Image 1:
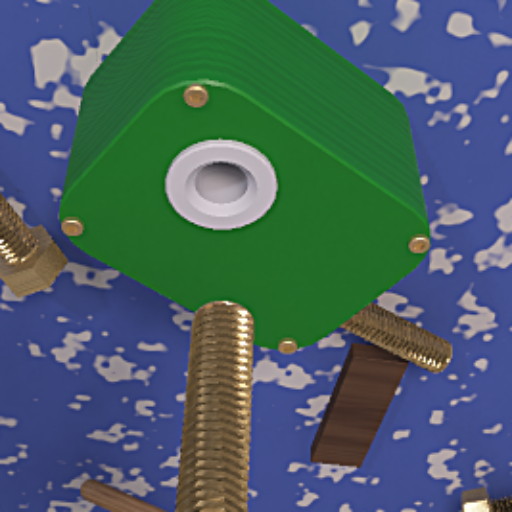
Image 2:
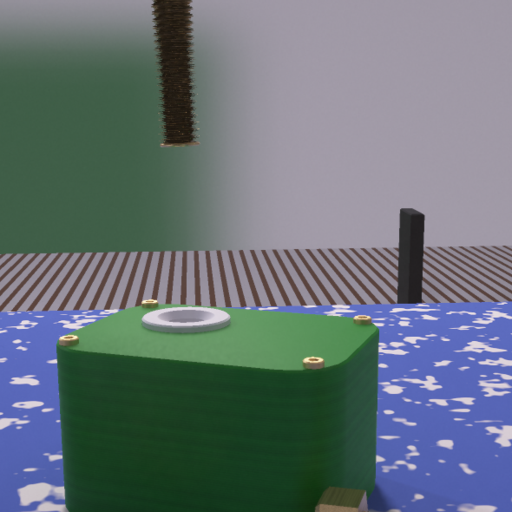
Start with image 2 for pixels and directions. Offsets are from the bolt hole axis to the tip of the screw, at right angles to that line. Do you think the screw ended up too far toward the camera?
No
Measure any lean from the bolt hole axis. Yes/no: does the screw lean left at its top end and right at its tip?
yes
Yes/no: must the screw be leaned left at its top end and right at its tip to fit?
no
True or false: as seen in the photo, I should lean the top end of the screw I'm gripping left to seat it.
False
